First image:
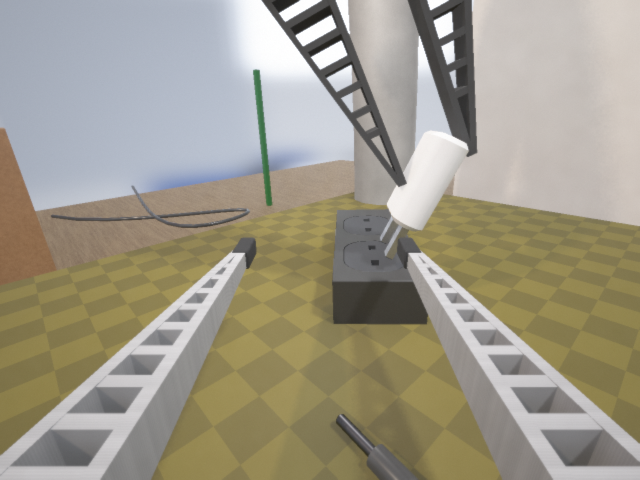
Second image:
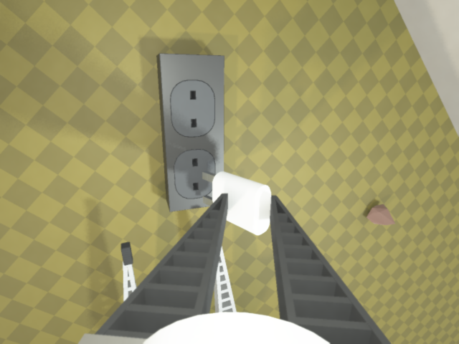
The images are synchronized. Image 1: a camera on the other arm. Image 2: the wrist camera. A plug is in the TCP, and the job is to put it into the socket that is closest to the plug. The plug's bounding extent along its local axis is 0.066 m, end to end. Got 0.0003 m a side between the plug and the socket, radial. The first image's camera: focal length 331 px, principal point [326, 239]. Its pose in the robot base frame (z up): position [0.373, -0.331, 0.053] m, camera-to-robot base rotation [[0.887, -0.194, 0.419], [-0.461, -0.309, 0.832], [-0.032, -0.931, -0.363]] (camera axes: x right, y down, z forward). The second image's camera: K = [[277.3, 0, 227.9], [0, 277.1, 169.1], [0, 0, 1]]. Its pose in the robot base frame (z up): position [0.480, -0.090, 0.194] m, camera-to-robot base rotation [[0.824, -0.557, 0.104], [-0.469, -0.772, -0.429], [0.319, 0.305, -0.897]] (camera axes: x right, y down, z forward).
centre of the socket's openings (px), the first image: [373, 254]
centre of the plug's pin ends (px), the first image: [385, 248]
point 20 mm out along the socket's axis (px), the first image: [374, 222]
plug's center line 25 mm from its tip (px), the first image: [407, 209]
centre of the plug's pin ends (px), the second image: [204, 186]
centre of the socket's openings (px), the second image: [195, 174]
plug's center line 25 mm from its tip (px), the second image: [224, 195]
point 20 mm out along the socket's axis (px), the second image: [200, 182]
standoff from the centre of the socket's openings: 7.8 mm
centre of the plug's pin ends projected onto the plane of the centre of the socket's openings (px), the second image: [201, 183]
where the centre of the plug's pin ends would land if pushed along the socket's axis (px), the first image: [384, 261]
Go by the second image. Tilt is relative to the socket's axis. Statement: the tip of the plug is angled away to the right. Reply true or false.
false
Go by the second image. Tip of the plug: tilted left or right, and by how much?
Left by 26°
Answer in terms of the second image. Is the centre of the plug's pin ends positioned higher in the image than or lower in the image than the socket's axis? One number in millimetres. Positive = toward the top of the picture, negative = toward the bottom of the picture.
-9.1
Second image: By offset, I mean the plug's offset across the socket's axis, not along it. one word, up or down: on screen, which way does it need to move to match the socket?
up
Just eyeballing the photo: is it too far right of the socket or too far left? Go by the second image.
It's too far right.
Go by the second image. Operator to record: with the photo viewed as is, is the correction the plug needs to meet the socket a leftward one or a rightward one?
Leftward
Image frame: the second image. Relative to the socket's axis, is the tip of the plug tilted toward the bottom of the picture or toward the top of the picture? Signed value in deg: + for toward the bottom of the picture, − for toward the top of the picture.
+1
